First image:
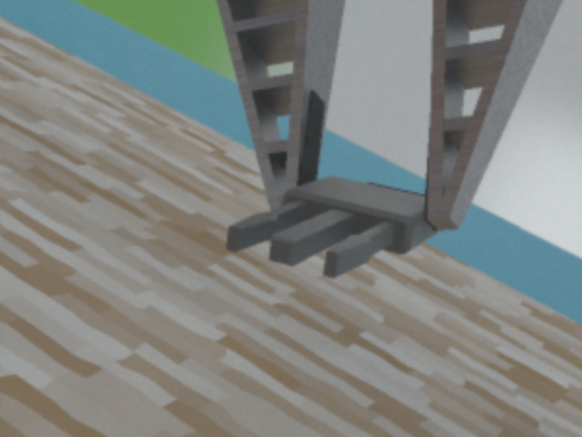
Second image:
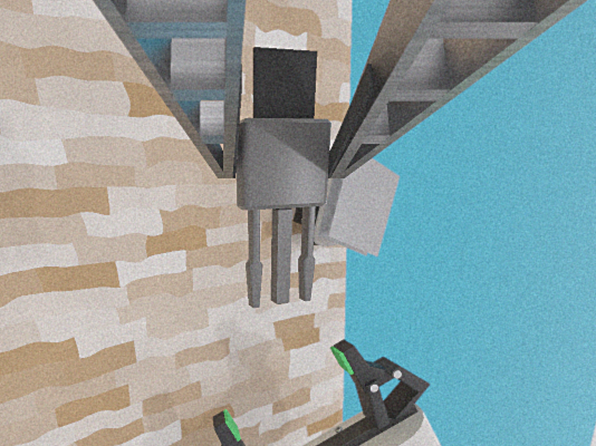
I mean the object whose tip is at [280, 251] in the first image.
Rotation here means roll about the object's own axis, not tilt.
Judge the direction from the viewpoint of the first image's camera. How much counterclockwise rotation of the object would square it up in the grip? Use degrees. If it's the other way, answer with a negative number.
18
